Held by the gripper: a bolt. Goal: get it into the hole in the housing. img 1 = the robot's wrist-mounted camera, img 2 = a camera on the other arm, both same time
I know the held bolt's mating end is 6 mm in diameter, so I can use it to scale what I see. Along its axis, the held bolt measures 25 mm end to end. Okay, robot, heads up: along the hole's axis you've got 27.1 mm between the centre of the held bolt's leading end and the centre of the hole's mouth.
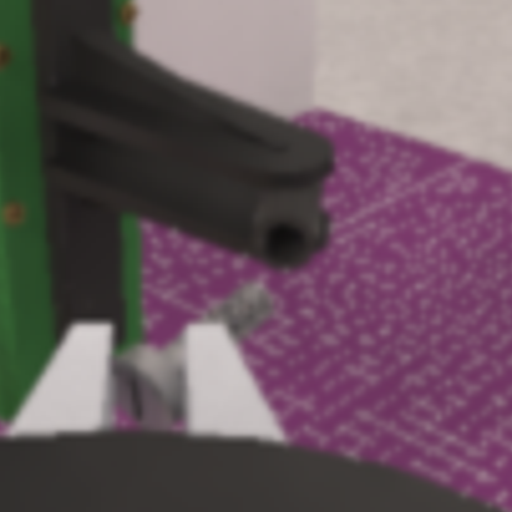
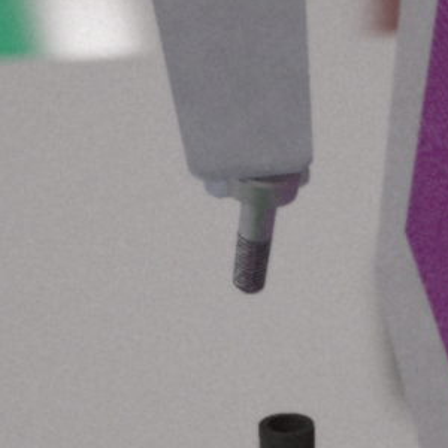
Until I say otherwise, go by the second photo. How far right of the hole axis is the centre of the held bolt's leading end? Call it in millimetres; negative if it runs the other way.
-6.2
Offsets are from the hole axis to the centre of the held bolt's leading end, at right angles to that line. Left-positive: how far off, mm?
6.2 mm
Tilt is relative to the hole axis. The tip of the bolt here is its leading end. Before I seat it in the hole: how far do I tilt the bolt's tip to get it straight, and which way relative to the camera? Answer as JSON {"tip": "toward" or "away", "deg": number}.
{"tip": "toward", "deg": 34}
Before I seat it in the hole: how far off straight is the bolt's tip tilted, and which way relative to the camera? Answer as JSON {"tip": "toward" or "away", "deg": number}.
{"tip": "away", "deg": 34}
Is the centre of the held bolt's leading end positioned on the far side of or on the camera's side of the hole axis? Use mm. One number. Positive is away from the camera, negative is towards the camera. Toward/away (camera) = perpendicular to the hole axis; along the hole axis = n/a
-0.9
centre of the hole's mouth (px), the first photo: x=283, y=243
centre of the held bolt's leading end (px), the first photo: x=259, y=299
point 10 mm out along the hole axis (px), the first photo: x=277, y=275
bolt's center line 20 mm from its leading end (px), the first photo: x=161, y=379
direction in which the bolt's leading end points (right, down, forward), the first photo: [0.68, -0.51, 0.53]
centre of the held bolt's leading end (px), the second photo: x=248, y=283
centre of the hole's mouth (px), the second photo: x=286, y=424
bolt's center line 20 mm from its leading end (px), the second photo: x=261, y=190
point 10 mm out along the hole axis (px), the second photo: x=285, y=372
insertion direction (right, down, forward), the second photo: [0.02, 0.99, 0.14]
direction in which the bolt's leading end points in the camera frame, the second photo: [-0.15, 0.75, 0.65]
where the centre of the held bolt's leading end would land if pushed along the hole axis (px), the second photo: x=253, y=427
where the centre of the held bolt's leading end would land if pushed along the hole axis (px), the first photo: x=278, y=209
